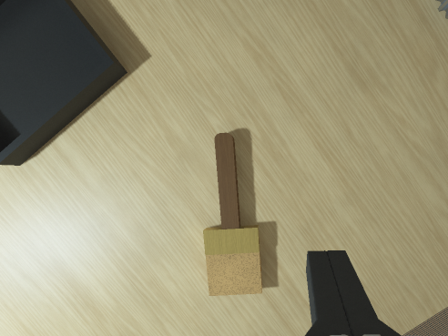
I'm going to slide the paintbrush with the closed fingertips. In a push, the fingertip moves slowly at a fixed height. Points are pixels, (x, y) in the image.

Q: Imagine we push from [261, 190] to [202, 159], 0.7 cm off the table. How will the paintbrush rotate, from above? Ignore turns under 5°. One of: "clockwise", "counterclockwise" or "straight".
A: counterclockwise
